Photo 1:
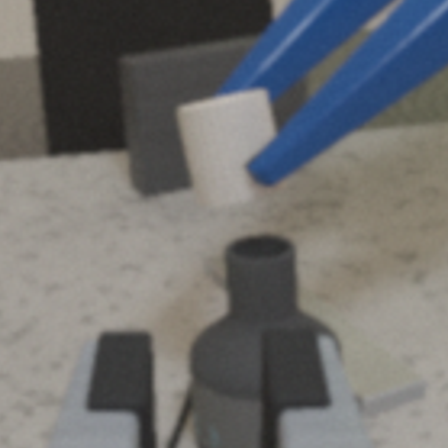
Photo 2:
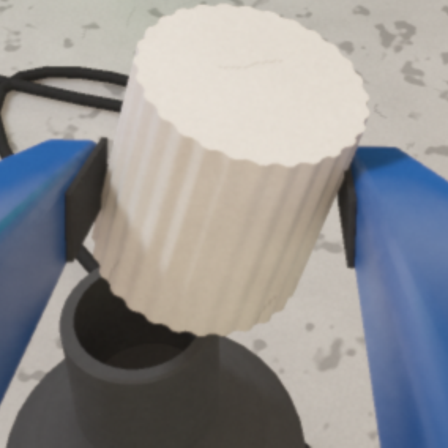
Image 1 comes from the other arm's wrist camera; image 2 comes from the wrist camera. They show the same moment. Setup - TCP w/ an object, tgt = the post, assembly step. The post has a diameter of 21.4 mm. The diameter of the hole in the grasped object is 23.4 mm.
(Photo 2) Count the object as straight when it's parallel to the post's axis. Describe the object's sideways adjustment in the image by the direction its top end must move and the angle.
Left, 15°
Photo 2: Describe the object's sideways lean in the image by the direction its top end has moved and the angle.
Right, 15°
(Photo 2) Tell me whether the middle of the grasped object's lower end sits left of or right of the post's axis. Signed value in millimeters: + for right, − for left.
8
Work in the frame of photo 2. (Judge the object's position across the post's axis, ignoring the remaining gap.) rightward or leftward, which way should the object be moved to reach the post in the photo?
leftward
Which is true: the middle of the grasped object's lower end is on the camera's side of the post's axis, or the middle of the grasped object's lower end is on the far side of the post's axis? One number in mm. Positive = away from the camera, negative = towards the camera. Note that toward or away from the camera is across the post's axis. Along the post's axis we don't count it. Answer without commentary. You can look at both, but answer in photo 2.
-2
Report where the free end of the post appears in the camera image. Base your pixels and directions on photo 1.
(260, 247)
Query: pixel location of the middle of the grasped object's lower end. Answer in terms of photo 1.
(242, 195)
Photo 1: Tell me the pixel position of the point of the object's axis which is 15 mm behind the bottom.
(231, 146)
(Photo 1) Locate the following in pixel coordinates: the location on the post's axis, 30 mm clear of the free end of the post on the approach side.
(254, 151)
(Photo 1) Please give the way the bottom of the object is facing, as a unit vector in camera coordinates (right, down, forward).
[0.22, 0.98, 0.00]
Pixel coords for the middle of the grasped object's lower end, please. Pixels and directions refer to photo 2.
(198, 248)
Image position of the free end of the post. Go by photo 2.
(138, 314)
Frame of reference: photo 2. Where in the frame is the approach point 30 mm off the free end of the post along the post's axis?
(120, 157)
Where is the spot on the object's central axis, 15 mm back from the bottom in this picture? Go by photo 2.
(225, 166)
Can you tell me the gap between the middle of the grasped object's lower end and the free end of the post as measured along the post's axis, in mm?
14
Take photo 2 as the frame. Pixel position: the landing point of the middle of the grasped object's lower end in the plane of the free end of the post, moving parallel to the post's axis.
(202, 316)
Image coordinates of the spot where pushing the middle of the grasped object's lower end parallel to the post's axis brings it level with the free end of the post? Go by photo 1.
(244, 238)
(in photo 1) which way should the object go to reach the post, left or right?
right
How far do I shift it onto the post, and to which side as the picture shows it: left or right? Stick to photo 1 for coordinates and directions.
4 mm to the right
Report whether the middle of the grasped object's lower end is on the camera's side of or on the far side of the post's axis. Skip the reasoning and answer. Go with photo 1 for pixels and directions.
far side
